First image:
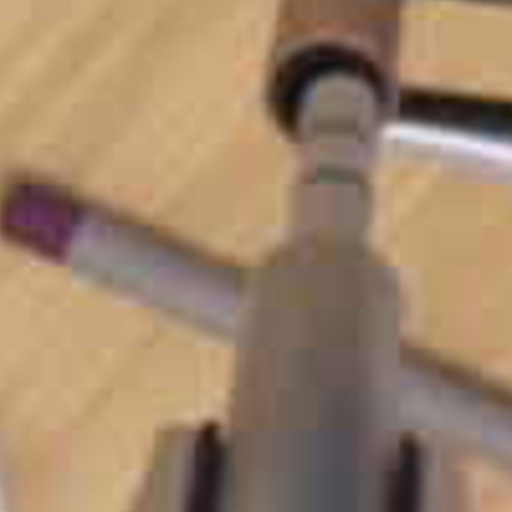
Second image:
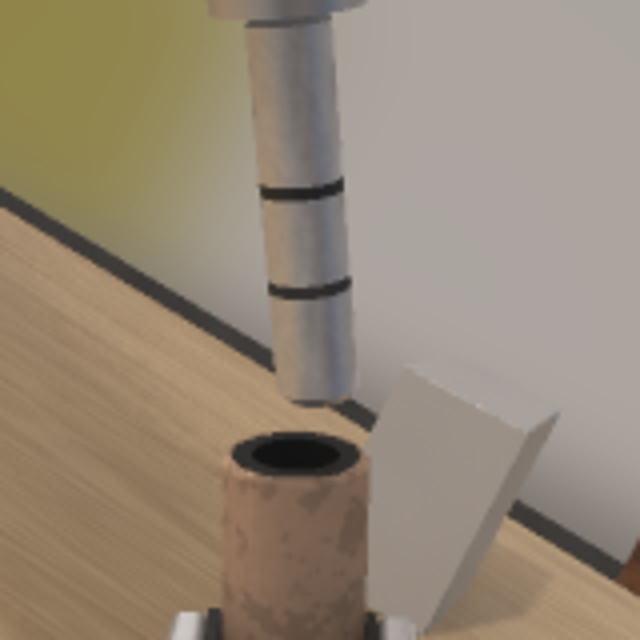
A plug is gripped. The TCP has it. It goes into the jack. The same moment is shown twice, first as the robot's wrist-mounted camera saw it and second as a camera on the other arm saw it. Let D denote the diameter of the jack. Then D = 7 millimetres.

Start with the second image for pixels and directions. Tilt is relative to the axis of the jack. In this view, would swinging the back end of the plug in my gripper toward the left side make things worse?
Yes

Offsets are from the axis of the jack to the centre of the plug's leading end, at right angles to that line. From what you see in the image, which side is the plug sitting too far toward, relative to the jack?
The right

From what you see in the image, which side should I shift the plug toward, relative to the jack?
The left

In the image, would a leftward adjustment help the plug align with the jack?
Yes

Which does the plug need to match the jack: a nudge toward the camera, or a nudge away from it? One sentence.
It needs a nudge away from the camera.
